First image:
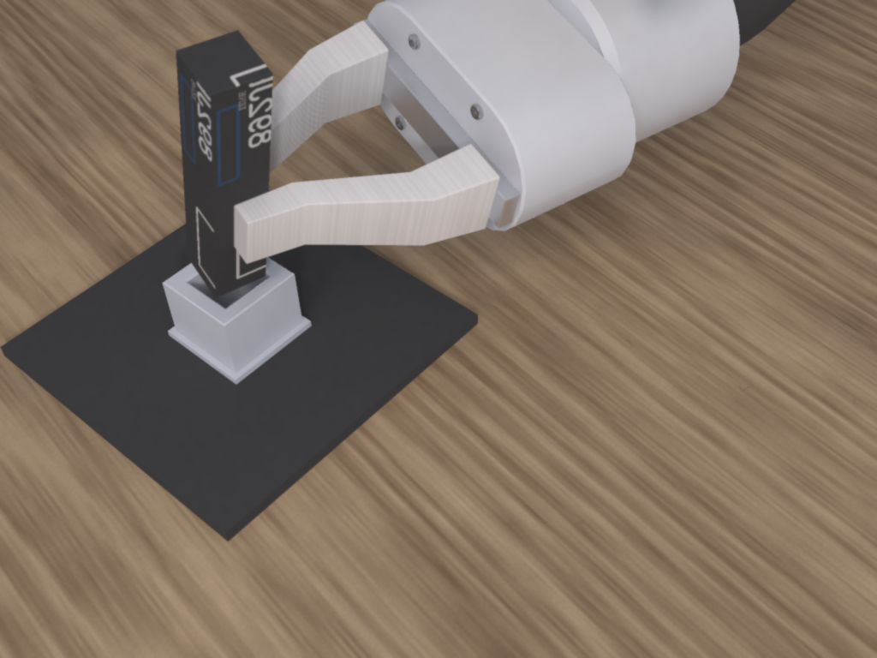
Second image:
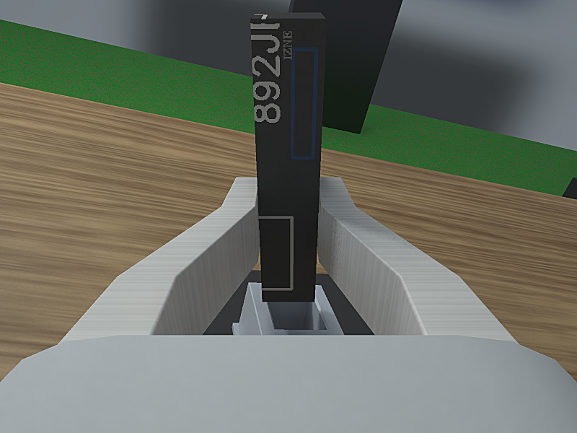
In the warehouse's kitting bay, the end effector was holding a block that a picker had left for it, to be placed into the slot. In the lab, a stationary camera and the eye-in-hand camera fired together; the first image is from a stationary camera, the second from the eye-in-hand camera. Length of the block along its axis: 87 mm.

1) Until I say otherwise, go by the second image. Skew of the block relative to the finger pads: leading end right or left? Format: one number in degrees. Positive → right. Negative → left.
0

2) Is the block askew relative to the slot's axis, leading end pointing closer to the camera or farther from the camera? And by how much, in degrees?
6 deg farther

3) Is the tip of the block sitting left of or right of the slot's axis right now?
Left

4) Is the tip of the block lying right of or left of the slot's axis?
Left

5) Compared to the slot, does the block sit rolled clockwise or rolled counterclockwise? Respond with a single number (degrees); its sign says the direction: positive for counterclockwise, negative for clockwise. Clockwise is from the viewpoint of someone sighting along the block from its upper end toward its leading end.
-13

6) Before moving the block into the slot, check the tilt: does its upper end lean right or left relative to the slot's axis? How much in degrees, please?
12 deg left

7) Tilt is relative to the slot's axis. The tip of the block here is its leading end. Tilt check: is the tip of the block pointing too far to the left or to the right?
right

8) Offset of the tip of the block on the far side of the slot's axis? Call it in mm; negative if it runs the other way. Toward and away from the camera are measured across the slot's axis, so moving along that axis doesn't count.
0.4

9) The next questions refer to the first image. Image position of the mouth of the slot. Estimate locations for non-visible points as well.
[228, 277]

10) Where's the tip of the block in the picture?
[226, 267]

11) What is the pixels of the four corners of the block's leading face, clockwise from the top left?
[187, 258], [237, 237], [265, 276], [215, 298]

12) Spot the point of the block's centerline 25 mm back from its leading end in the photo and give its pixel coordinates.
[226, 217]

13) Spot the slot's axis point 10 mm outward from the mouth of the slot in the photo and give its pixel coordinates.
[223, 255]

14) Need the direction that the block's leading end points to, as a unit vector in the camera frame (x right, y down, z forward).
[-0.15, 0.56, 0.82]

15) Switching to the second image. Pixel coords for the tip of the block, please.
[288, 285]

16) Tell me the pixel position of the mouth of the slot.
[295, 309]

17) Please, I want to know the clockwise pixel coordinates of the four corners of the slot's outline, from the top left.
[265, 291], [312, 293], [327, 328], [275, 328]

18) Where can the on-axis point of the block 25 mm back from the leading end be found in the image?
[288, 225]

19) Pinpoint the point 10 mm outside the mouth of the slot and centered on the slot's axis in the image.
[302, 287]

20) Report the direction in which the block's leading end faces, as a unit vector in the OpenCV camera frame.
[0.00, 0.87, 0.50]

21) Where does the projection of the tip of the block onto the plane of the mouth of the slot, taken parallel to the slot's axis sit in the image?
[282, 304]

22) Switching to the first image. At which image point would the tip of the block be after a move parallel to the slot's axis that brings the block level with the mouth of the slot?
[231, 287]
